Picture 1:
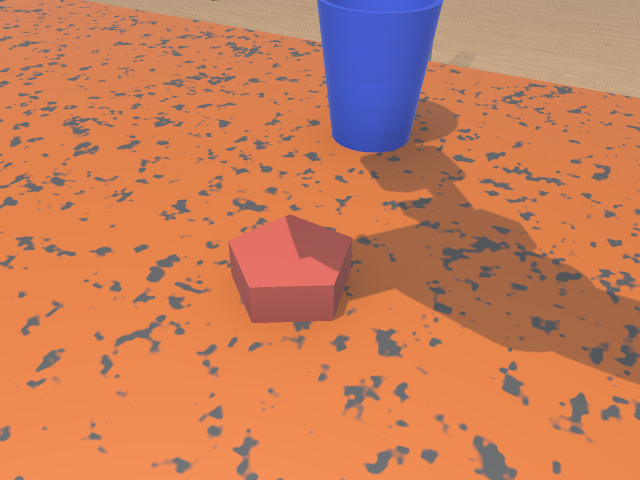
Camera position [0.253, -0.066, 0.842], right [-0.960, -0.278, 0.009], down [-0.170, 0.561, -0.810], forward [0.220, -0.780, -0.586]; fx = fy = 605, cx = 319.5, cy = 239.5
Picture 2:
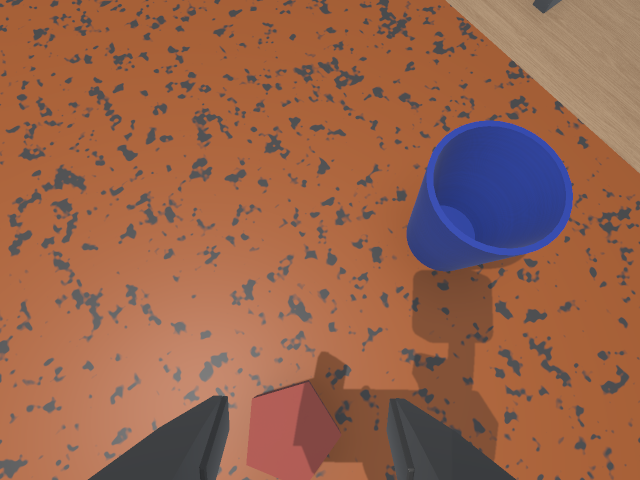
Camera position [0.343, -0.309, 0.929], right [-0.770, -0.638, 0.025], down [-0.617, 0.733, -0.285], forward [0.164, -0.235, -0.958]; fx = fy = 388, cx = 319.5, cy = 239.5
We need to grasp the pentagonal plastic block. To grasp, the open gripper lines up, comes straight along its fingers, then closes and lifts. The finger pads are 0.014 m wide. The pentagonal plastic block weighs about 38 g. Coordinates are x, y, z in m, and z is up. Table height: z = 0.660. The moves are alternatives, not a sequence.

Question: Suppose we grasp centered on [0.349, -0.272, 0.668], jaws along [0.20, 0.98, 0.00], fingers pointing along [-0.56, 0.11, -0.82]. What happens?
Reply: It slips out as the fingers close.

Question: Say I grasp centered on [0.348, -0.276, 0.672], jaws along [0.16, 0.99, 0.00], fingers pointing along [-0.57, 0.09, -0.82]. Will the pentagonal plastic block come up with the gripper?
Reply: No
